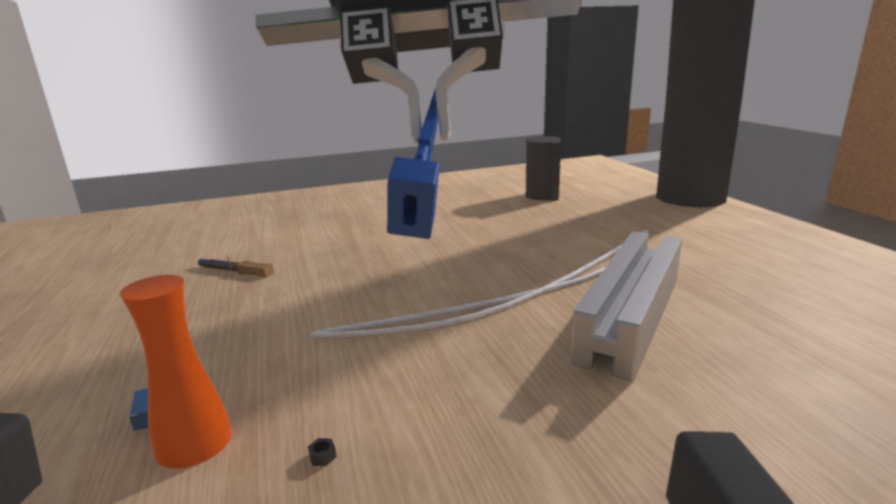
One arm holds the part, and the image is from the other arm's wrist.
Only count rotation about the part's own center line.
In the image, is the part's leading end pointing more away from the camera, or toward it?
Toward
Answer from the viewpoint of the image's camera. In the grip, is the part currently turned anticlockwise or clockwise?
Clockwise
